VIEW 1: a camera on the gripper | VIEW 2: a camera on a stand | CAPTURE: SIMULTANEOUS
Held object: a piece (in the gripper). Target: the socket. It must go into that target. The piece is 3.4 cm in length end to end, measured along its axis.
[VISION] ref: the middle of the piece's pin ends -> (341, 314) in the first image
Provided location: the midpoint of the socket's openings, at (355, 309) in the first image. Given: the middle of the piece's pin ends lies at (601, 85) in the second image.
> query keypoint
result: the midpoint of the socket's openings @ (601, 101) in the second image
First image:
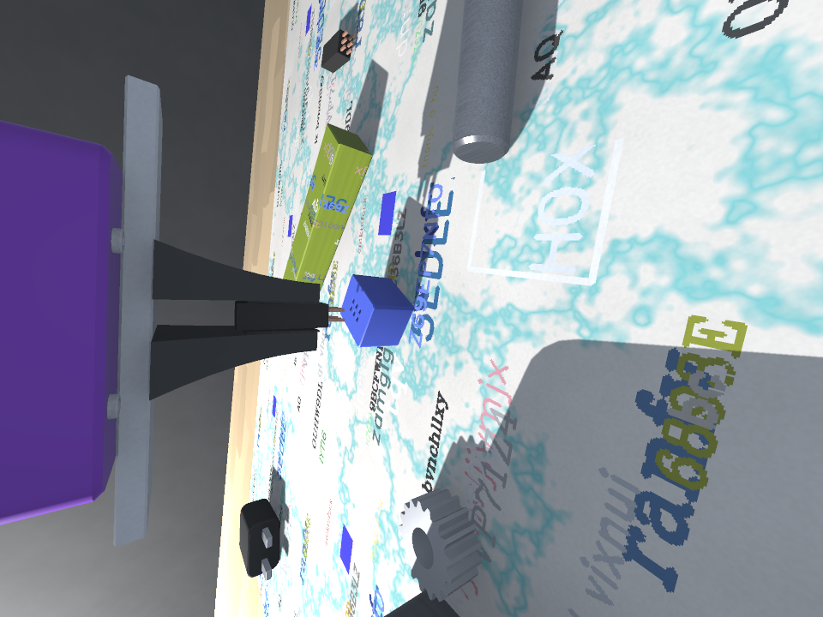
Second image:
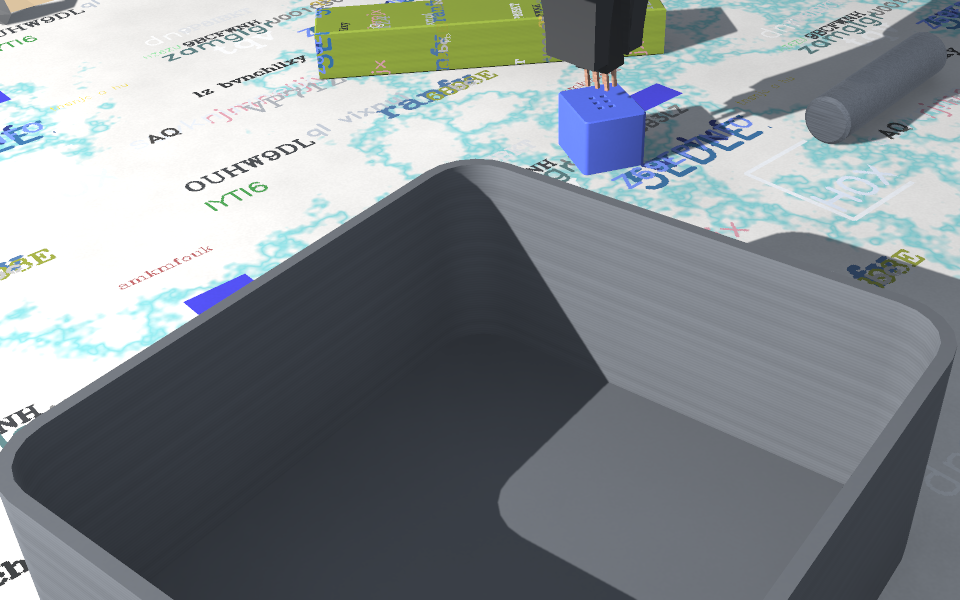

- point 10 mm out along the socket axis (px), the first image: (329, 308)
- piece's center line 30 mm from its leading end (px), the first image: (248, 314)
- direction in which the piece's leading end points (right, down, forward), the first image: [0.85, 0.01, 0.52]
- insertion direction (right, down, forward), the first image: [0.81, 0.04, 0.59]
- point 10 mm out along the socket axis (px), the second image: (602, 70)
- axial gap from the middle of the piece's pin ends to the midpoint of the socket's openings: 6.0 mm
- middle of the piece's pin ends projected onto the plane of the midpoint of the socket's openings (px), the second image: (600, 104)
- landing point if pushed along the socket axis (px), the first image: (355, 314)
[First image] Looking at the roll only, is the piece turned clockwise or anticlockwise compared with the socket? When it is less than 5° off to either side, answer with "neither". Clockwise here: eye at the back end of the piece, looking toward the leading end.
anticlockwise
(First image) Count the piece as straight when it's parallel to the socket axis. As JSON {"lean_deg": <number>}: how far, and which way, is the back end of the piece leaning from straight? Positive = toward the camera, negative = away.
{"lean_deg": -5}
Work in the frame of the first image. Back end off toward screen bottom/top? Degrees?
Toward screen bottom, 2°
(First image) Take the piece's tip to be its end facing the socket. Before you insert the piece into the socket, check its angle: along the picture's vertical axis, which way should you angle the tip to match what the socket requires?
Down
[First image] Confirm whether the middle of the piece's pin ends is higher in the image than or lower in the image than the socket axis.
lower
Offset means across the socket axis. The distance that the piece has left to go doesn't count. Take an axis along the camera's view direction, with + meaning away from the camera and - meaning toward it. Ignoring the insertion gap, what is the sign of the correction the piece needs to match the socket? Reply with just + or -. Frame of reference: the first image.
+
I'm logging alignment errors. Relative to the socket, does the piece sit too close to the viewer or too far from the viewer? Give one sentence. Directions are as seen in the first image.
It sits too close to the viewer.
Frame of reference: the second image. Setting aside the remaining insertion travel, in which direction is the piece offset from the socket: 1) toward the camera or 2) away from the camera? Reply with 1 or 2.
1
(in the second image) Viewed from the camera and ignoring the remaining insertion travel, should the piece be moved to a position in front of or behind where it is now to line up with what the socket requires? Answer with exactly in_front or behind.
behind
